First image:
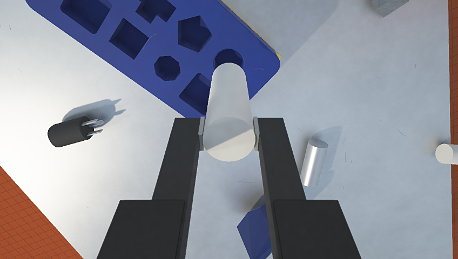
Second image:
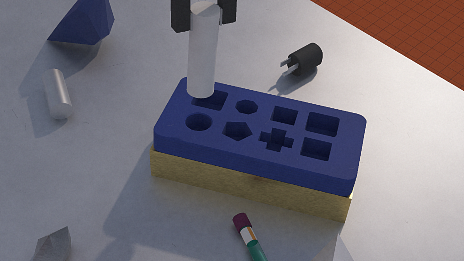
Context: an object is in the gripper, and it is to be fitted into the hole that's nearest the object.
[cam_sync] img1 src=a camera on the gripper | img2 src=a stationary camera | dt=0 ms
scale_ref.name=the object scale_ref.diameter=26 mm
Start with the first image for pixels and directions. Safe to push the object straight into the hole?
Yes. It's lined up and straight, so push it straight in.
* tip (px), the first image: [229, 79]
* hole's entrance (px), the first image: [228, 64]
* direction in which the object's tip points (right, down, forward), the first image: [0.00, -0.50, 0.87]
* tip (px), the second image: [200, 89]
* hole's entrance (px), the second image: [198, 121]
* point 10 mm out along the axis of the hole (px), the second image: [198, 113]
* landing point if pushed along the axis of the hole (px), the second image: [198, 121]
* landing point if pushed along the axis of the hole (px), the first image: [229, 64]
